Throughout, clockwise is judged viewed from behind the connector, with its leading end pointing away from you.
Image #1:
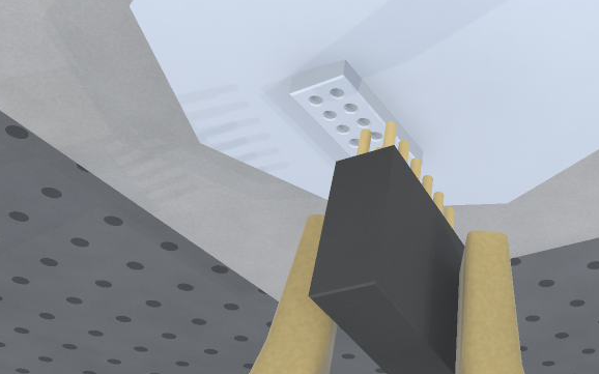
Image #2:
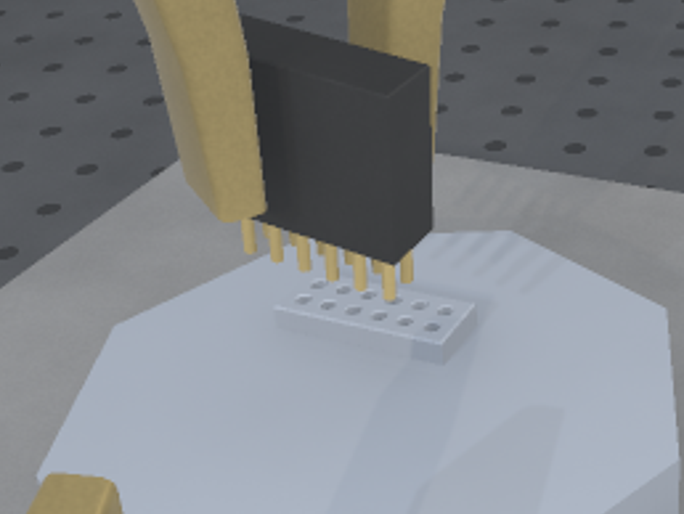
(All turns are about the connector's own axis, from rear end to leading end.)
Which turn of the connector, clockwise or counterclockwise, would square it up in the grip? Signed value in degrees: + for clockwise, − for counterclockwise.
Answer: 30
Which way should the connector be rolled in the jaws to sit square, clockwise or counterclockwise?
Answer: Clockwise
